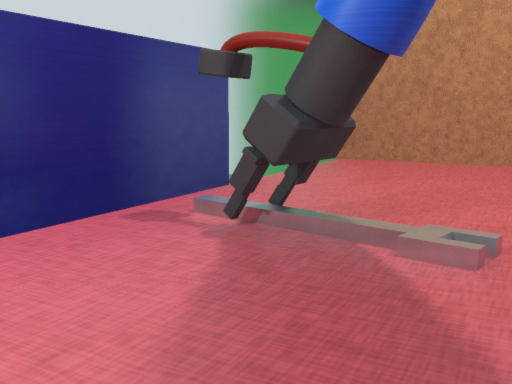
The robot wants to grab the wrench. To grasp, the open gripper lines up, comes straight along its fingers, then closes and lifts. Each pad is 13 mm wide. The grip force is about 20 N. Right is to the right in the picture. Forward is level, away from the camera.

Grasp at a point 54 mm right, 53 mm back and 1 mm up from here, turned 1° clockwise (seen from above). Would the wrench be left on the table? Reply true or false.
false
